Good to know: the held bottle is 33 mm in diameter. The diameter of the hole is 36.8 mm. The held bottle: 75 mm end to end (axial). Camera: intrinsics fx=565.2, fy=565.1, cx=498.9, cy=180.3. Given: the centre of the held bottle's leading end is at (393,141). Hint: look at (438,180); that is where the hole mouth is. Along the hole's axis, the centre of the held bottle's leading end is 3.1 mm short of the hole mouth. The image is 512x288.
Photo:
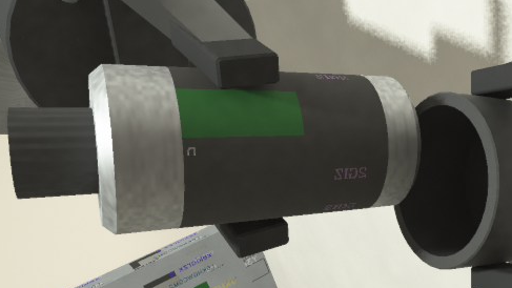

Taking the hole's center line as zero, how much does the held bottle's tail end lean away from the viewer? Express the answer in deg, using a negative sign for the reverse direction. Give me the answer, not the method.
6

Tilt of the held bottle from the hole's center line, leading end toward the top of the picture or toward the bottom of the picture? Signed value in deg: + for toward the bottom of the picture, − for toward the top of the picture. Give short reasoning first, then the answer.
Leading end at (393,141)
50 mm back along its center line: (172,148)
If it were straight, that would be at (176,129)
The difference has a component of 18.4 px toward the bottom of the picture
At about 4.95 px/mm, that's 18.4 / 4.95 = 3.7 mm
Its tail end leans asin(3.7 / 50) = 4° that way, so its leading end points toward the top of the picture
So: -4

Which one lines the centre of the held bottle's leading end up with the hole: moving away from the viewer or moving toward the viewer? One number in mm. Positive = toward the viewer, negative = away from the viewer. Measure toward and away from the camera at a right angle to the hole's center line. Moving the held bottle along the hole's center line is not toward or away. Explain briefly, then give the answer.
Leading end at (393,141), hole at (438,180)
Gap along the axis ≈ 3.1 mm
Pushed straight in, it lands at (403,142)
Its miss has a component of 35.5 px away from the viewer
Scale that way ≈ 2.28 px/mm
Offset = 35.5 / 2.28 = 15.6 mm
So: 15.6

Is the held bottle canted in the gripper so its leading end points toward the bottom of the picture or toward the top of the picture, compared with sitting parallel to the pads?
Down
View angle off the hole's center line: 53°
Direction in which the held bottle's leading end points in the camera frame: [0.80, -0.07, 0.60]
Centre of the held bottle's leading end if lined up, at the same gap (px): (427,180)
